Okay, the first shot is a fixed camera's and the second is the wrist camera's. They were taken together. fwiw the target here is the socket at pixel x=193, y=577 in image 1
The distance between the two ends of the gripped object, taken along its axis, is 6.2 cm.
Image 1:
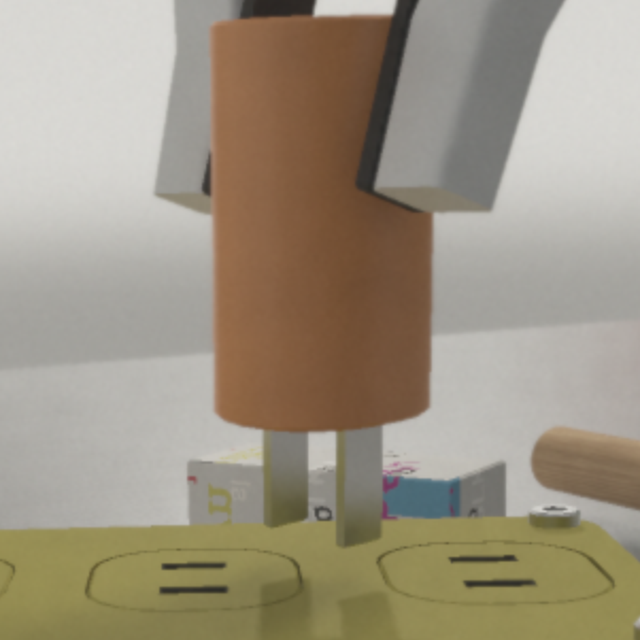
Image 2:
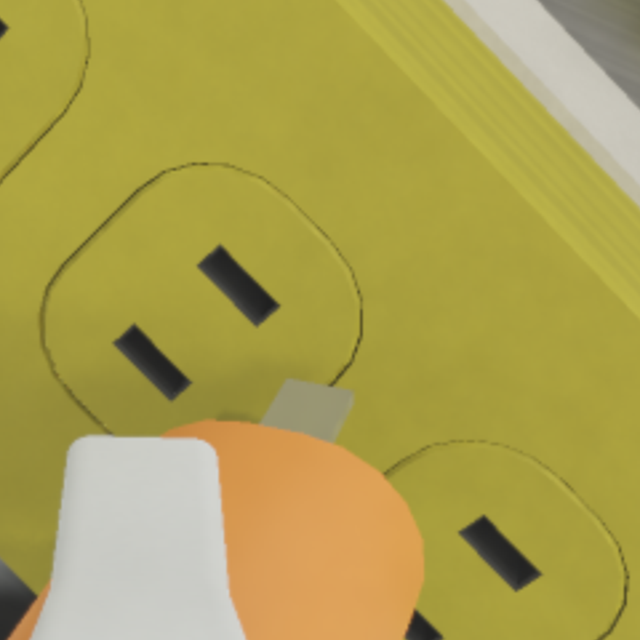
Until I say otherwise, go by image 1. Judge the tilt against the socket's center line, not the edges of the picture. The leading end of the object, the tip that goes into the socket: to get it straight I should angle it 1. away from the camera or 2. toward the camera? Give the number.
2
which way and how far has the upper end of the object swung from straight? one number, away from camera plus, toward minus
-3°
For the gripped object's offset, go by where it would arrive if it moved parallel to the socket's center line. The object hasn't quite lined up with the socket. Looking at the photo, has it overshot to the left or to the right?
It has overshot to the right.
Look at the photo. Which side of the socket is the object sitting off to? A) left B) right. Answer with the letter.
B
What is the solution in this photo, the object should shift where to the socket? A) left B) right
A
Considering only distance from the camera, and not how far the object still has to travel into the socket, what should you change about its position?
Move it closer to the camera
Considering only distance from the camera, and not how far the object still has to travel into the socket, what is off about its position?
It is too far from the camera
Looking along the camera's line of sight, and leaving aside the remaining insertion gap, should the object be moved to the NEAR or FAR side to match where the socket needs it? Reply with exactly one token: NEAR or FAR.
NEAR
